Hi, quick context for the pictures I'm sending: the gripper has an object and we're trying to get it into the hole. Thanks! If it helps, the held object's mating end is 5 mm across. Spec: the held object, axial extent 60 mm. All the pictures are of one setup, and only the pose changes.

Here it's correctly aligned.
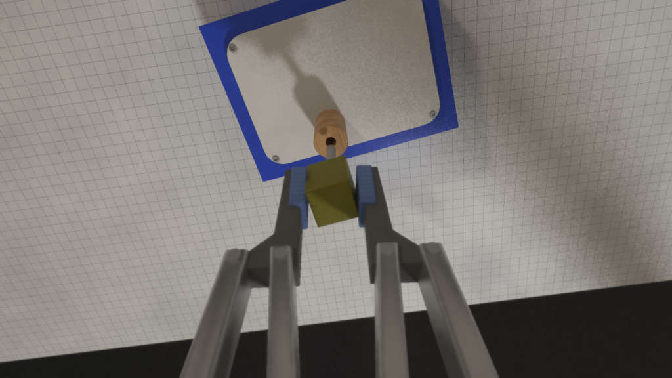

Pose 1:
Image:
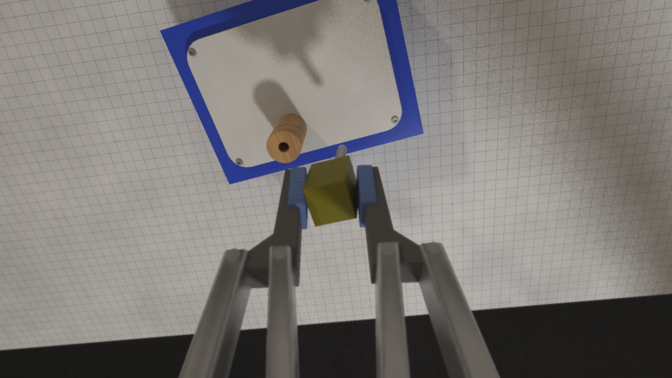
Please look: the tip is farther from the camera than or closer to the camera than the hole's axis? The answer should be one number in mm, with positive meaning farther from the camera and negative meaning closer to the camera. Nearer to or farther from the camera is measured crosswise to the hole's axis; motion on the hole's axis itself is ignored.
-10.4

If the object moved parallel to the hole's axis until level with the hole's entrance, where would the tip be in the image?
(342,143)

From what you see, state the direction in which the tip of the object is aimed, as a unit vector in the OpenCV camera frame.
[0.09, -0.43, 0.90]

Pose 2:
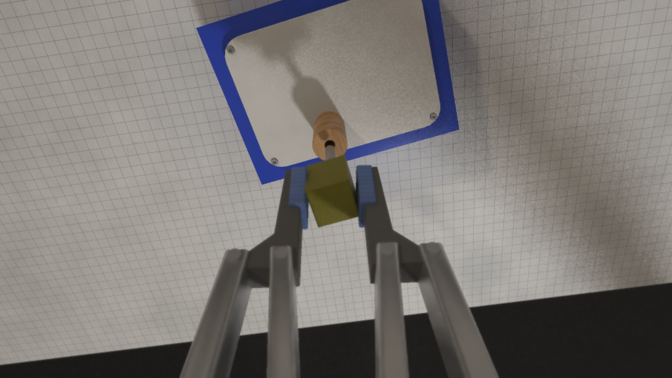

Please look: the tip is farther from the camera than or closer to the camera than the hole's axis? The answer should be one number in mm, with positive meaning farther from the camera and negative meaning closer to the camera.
-0.3

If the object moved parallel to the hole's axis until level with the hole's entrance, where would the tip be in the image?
(329,144)

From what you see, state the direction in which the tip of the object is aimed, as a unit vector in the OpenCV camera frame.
[-0.04, -0.43, 0.90]

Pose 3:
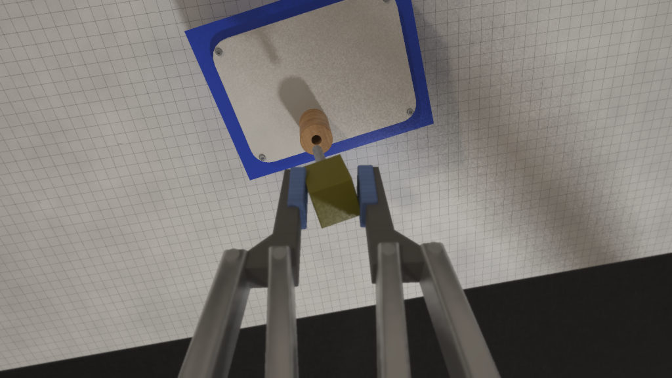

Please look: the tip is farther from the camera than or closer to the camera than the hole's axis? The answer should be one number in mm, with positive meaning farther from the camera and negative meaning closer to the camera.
-3.2

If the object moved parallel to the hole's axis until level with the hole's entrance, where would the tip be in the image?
(314,134)

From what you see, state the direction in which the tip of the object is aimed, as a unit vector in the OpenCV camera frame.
[-0.18, -0.43, 0.89]

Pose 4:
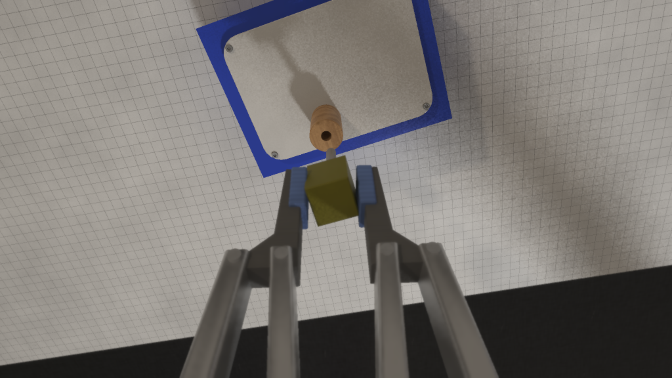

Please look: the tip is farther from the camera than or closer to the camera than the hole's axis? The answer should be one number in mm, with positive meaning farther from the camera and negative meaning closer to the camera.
2.5

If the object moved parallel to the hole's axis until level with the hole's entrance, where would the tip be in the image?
(330,140)

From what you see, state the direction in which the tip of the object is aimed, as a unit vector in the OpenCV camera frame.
[-0.03, -0.40, 0.92]

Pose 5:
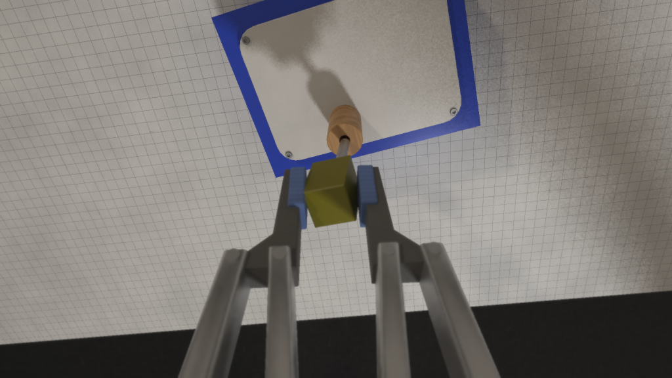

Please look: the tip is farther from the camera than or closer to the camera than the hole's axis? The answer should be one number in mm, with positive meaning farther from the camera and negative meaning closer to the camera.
0.0

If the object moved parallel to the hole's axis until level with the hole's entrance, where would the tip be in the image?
(345,140)

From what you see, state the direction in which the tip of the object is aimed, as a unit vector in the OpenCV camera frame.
[0.11, -0.51, 0.86]

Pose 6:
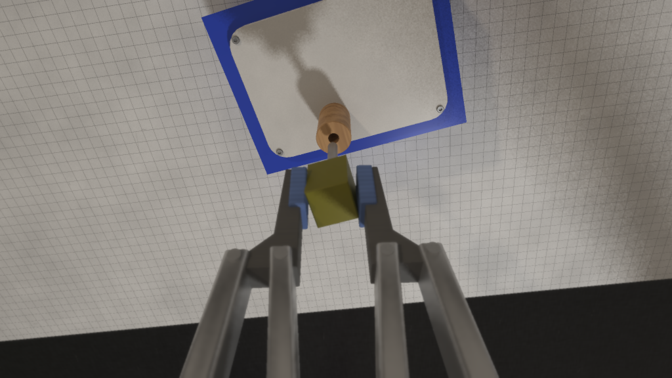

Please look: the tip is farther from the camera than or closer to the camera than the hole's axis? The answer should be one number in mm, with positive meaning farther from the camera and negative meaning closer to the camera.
1.1

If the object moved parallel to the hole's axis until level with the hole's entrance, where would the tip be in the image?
(333,140)

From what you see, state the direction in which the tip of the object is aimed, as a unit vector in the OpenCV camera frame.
[-0.01, -0.46, 0.89]

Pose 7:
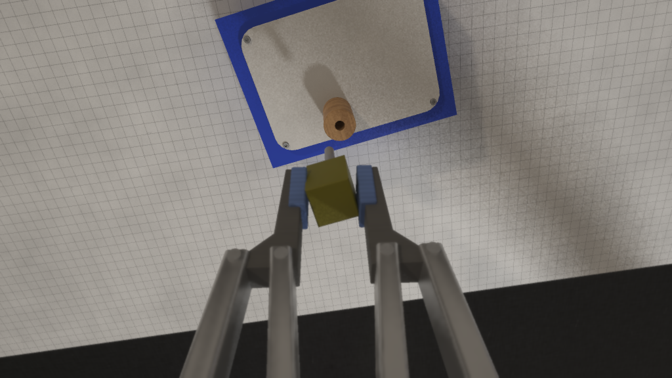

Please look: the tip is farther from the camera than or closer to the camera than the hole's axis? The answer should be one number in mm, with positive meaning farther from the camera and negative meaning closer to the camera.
4.1

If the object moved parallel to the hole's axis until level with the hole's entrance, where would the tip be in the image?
(327,133)

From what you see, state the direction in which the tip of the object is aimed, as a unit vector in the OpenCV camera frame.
[-0.05, -0.41, 0.91]
